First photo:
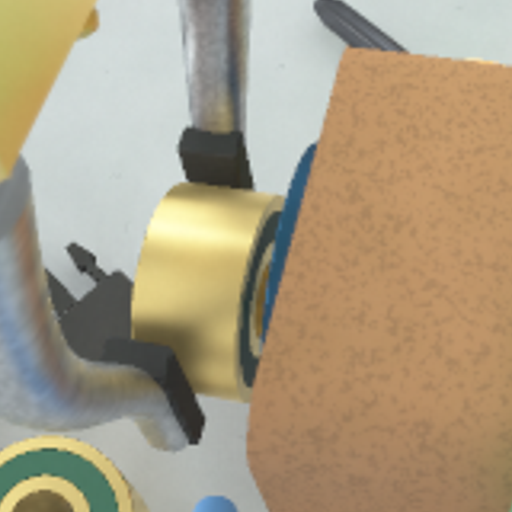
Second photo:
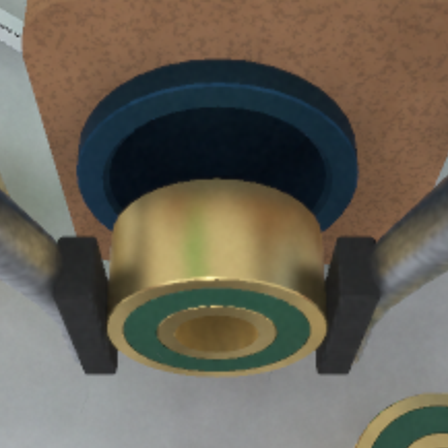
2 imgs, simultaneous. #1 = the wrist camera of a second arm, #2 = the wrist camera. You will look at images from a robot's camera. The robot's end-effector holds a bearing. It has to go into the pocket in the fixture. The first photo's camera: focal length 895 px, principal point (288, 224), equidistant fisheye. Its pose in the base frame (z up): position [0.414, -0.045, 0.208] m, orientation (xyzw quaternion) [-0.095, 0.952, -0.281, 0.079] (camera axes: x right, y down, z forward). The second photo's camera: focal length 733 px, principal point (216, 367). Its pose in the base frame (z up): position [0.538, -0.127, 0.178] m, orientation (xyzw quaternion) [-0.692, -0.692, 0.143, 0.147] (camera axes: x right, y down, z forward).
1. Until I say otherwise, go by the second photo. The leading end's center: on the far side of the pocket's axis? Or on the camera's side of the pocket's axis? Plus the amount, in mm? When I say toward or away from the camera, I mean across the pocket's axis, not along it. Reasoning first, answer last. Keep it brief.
The second photo: leading end at (216, 245), pocket at (217, 189)
The first photo: leading end at (265, 299), pocket at (298, 284)
Let g be the gap along the axis, d the offset away from the second photo's camera, and s the offset to the right in the second photo
s ≈ -0.2 mm
In the second photo it looks 11.2 mm out along the axis: 0.79 g + 0.61 d = 11.2
In the first photo it looks 6.1 mm out along the axis: 0.98 g - 0.16 d + 0.09 s = 6.1
Solving: g = 7.6 mm, d = 8.5 mm
Answer: 8.5 mm to the far side
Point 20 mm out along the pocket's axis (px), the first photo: (200, 269)
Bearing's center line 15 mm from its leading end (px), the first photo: (196, 288)
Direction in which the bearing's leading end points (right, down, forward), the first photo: [0.97, 0.14, -0.20]
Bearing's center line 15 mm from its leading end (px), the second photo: (216, 309)
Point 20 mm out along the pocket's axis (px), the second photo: (217, 275)
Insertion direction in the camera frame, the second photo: [0.00, -0.92, 0.40]
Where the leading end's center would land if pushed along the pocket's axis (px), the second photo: (216, 214)
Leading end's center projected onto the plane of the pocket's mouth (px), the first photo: (302, 305)
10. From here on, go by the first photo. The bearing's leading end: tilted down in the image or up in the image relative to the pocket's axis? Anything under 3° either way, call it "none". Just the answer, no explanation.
none
